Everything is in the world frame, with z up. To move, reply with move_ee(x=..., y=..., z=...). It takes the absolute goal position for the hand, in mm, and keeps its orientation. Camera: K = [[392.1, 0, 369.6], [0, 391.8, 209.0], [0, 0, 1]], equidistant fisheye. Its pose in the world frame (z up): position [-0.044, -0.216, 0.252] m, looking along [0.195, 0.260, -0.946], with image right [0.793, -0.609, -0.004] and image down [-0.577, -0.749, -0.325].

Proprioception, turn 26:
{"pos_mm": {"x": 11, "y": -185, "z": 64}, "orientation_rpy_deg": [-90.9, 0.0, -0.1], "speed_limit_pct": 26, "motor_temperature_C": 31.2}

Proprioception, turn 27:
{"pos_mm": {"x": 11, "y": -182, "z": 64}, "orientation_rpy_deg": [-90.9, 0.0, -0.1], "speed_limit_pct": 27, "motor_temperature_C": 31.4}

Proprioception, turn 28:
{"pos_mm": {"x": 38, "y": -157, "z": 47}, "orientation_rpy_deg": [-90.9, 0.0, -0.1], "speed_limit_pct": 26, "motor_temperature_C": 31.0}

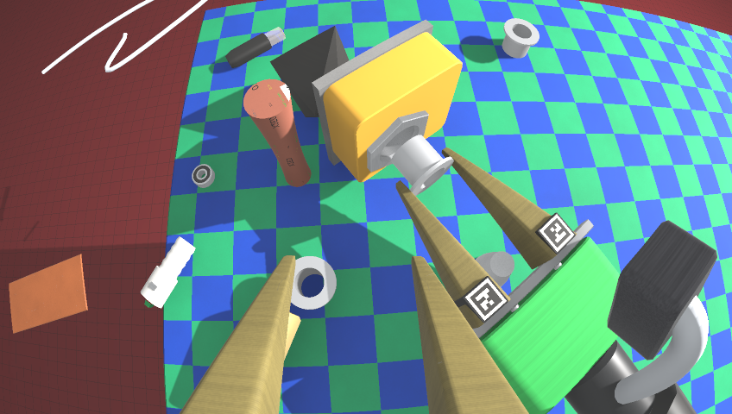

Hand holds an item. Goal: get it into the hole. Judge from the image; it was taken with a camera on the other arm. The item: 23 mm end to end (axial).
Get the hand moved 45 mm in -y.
move_ee(x=38, y=-202, z=47)
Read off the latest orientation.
[-90.9, 0.0, -0.1]
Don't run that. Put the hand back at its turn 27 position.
move_ee(x=11, y=-182, z=64)
